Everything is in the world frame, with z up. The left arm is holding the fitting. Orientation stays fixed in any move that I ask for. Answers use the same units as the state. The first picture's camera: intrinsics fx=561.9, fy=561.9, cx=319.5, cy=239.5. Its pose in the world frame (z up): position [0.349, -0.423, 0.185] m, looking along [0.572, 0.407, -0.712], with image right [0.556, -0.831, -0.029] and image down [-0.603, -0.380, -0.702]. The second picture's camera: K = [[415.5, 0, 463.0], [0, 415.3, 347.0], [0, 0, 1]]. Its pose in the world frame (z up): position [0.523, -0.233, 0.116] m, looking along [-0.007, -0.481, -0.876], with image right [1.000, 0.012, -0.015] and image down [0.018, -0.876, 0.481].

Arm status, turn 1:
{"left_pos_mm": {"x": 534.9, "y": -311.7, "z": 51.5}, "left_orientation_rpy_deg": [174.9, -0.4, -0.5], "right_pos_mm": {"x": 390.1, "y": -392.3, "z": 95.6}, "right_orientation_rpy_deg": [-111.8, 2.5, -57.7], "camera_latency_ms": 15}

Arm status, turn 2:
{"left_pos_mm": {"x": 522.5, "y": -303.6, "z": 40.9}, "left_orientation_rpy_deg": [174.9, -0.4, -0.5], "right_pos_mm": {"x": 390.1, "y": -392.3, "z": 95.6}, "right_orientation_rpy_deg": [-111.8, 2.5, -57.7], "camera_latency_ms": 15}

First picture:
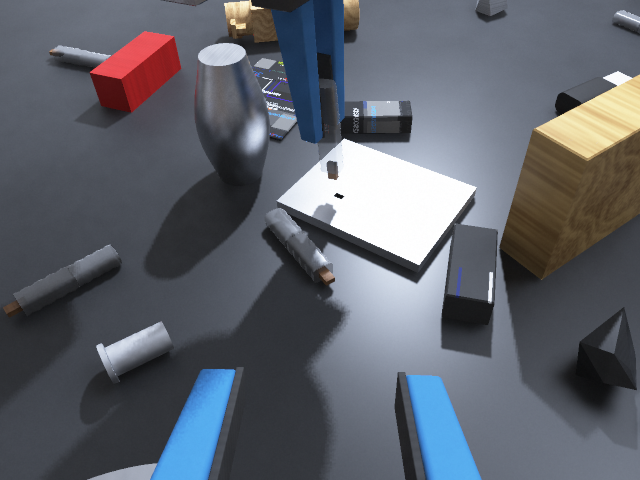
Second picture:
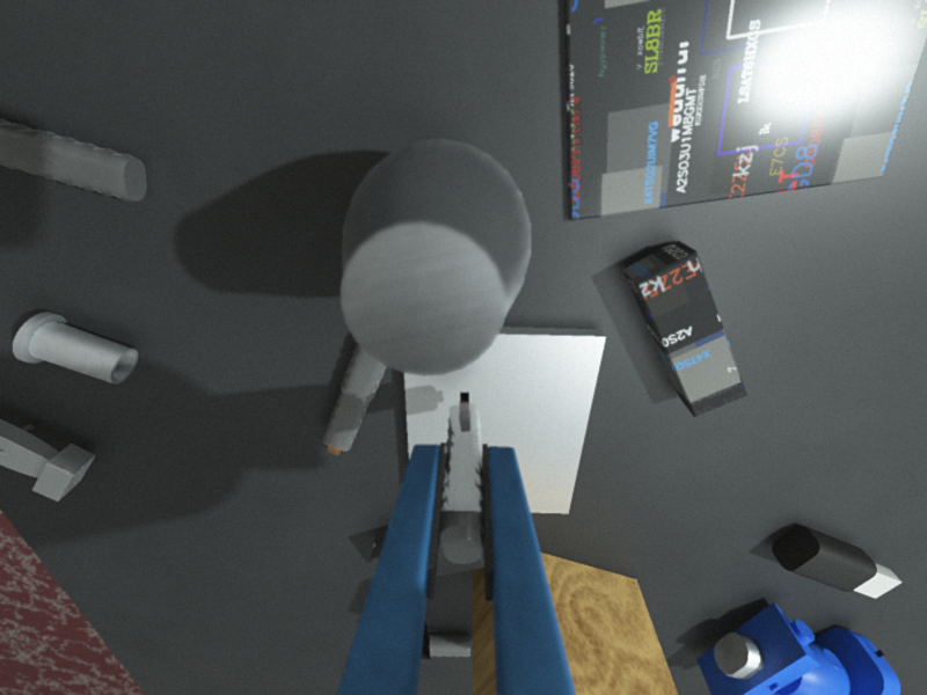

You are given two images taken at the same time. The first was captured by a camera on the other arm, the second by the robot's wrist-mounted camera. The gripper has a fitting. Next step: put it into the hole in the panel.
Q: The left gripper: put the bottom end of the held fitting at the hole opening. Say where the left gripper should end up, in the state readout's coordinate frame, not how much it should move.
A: {"x": 522.2, "y": -306.9, "z": 31.2}
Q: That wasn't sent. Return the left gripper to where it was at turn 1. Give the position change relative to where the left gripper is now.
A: {"x": 12.4, "y": -8.1, "z": 10.6}
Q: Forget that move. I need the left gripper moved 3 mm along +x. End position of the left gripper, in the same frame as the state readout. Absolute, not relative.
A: {"x": 525.5, "y": -303.6, "z": 40.9}
